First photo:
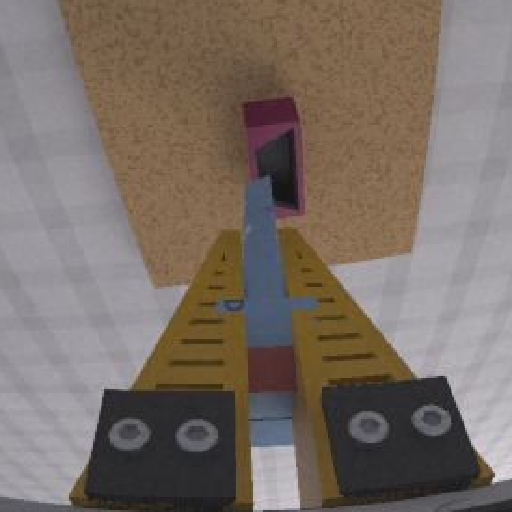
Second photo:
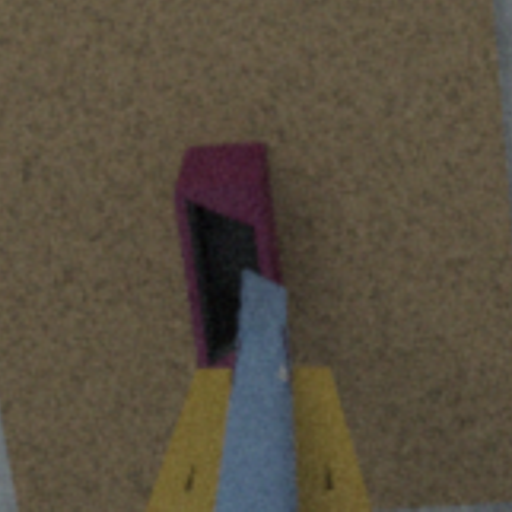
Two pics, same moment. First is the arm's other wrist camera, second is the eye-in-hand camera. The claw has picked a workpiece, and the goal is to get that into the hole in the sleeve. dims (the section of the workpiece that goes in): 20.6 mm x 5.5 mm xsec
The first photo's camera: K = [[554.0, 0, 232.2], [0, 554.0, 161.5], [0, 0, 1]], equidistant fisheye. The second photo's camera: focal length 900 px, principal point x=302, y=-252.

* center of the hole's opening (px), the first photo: x=277, y=174
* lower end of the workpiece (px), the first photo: x=256, y=207
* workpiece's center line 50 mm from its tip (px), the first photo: x=268, y=409
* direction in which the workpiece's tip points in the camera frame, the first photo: [-0.01, -0.64, 0.77]
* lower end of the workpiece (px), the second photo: x=265, y=334
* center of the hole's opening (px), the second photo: x=229, y=281
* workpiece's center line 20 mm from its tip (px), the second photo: x=260, y=478
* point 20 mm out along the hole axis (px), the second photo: x=210, y=401
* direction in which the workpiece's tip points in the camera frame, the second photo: [-0.01, -0.16, 0.99]
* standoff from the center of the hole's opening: 10.1 mm
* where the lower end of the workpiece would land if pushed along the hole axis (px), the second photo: x=271, y=279
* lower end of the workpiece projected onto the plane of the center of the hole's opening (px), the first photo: x=252, y=177

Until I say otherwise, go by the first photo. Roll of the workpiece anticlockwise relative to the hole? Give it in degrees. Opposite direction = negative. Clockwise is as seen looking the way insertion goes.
-6

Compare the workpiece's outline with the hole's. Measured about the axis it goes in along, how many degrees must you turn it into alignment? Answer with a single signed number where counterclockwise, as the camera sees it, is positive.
+6 degrees

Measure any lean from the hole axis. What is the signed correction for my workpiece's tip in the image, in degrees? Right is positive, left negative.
-3°

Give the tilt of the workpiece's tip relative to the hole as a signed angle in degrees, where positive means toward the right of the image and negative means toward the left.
+3°

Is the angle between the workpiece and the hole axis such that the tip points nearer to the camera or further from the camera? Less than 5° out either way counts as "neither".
neither

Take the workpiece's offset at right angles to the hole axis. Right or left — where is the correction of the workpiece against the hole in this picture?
Right

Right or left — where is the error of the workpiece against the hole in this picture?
Left

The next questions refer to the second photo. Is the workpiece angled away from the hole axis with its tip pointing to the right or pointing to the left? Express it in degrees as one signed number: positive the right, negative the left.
-3
